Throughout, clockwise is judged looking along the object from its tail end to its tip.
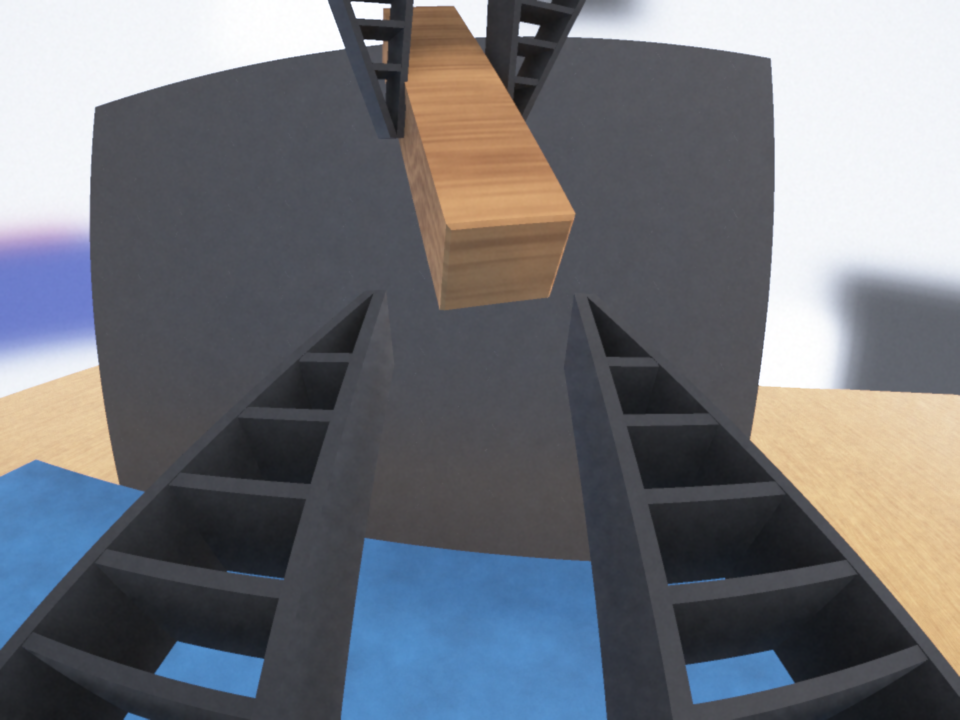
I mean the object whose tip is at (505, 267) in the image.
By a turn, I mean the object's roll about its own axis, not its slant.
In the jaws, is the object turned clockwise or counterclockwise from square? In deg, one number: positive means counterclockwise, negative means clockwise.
-9
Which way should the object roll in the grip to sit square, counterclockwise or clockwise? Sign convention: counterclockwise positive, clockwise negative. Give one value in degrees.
9
